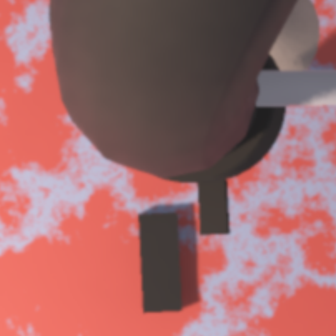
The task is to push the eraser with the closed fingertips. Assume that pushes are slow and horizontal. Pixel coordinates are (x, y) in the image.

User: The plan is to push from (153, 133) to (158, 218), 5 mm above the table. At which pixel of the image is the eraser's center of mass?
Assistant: (160, 262)

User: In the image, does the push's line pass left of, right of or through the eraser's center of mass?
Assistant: Through it

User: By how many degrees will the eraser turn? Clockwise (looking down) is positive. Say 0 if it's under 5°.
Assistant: 0
